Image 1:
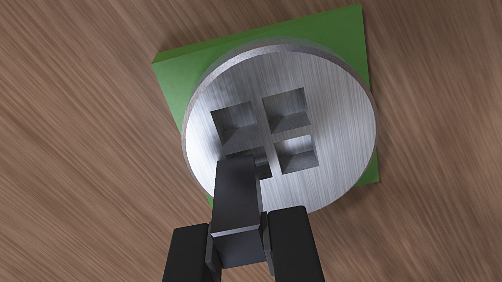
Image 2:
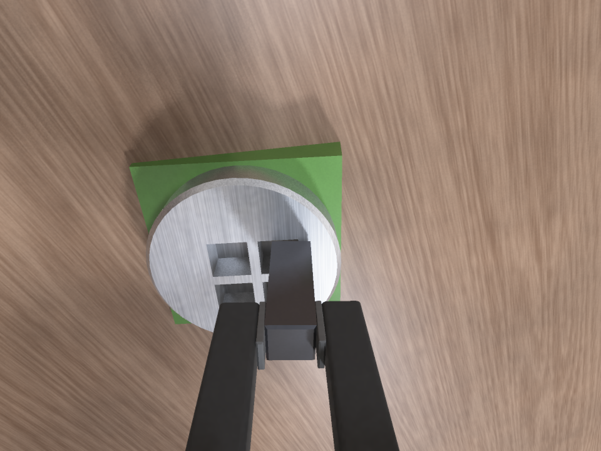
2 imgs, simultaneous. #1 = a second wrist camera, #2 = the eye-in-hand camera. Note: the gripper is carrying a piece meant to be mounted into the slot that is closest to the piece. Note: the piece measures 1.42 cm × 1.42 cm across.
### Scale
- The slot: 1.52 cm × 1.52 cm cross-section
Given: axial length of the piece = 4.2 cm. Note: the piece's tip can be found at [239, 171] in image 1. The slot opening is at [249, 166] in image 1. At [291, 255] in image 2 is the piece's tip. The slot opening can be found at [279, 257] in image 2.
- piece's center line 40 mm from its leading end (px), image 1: [240, 243]
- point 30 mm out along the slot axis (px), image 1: [252, 218]
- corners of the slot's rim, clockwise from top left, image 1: [225, 155], [263, 145], [272, 177], [236, 185]
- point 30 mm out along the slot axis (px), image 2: [277, 312]
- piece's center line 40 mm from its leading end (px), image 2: [290, 338]
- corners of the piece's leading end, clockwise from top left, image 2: [274, 241], [308, 241], [307, 268], [275, 268]
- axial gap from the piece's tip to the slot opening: 0.5 mm
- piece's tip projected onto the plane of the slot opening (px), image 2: [291, 254]
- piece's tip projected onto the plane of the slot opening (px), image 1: [239, 170]
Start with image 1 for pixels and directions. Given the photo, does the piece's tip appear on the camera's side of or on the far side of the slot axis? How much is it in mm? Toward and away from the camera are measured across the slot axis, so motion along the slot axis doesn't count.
far side, 1.9 mm
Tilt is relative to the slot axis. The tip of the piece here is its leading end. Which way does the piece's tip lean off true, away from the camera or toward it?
Away
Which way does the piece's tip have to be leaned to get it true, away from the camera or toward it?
Toward
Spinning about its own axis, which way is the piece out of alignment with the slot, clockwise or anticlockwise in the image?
It's out clockwise.
